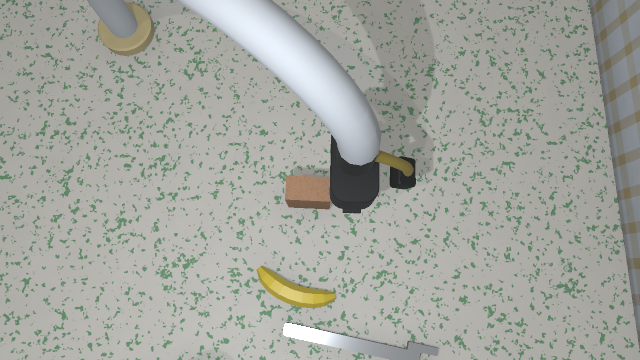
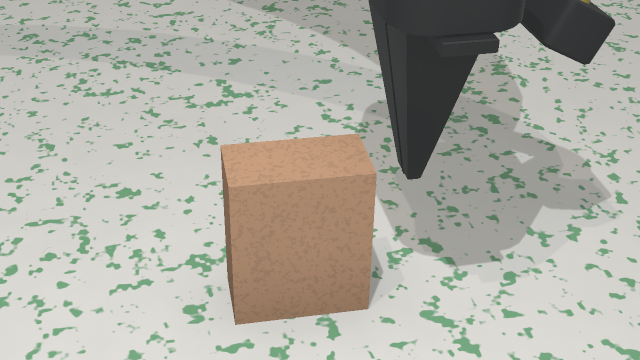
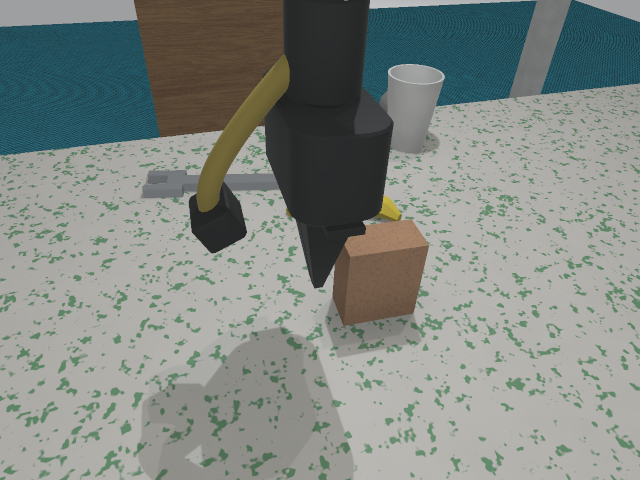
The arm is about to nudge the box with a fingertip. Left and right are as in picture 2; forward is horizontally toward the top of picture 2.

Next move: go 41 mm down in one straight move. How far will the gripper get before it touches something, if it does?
All the way
